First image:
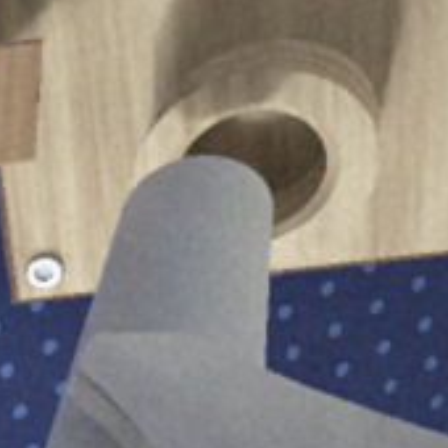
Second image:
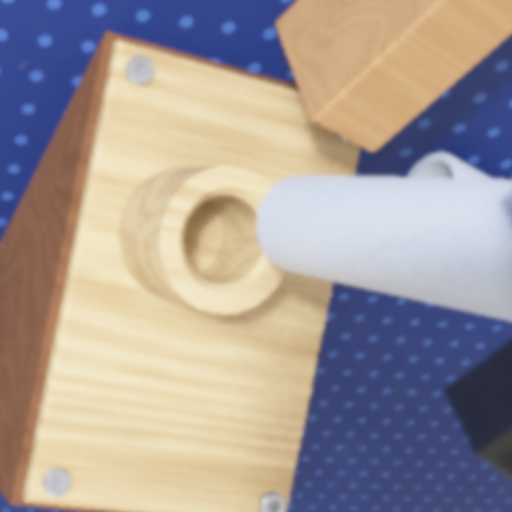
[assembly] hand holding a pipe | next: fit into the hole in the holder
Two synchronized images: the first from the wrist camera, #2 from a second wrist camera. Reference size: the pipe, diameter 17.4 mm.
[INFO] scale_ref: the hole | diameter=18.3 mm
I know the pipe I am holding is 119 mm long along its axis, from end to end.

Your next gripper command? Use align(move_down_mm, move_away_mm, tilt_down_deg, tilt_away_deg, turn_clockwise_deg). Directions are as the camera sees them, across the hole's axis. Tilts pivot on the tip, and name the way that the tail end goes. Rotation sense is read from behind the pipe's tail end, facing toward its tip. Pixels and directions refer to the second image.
align(4.6, -1.9, -1, 3, 0)
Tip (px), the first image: [193, 218]
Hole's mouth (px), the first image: [248, 175]
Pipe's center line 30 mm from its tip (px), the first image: [175, 310]
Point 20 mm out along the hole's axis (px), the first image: [238, 217]
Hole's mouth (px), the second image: [228, 240]
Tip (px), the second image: [301, 223]
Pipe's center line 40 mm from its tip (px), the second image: [443, 241]
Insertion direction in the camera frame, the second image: [-0.32, -0.07, 0.94]
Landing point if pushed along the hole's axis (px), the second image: [239, 218]
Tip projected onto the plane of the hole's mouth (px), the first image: [208, 172]
